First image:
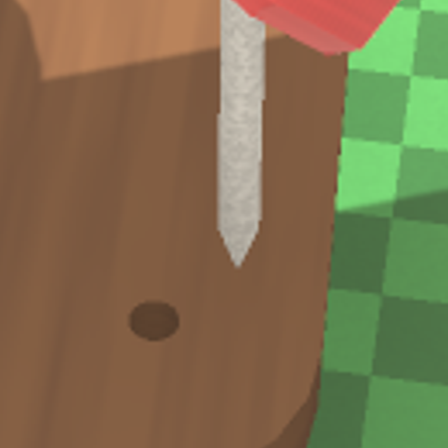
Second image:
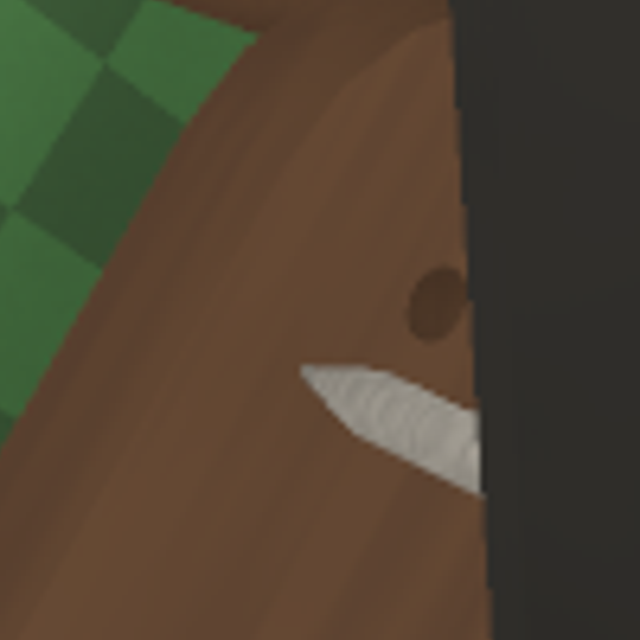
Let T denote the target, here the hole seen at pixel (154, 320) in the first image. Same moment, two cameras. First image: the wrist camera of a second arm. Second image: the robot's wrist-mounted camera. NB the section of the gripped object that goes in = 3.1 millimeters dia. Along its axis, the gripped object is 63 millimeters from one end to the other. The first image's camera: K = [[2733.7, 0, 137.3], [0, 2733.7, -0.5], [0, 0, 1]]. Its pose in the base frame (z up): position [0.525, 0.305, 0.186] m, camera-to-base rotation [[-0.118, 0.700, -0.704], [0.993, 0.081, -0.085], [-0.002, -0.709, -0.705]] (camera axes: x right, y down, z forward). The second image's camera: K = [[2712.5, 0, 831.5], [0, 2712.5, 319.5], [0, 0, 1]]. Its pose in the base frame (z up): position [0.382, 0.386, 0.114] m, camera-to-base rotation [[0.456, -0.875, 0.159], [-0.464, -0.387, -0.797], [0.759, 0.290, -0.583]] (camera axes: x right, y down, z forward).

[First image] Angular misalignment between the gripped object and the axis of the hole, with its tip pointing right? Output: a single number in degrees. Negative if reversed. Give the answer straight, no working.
1

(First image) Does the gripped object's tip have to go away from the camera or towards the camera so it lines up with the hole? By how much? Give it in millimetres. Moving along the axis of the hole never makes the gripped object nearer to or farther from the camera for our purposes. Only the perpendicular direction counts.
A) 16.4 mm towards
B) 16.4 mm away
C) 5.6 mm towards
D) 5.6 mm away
C

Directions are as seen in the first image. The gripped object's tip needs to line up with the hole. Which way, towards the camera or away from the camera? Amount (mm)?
5.6 mm towards
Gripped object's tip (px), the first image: (237, 264)
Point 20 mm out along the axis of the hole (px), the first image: (154, 143)
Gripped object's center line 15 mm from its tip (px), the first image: (240, 132)
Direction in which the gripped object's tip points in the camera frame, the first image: [0.01, 0.72, 0.70]
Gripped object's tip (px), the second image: (304, 370)
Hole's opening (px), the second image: (437, 304)
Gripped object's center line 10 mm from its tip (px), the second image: (450, 441)
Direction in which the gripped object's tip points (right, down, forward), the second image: [-0.76, -0.30, 0.58]
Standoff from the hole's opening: 0.2 mm
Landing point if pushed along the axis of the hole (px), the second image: (302, 369)
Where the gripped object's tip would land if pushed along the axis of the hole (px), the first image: (237, 265)
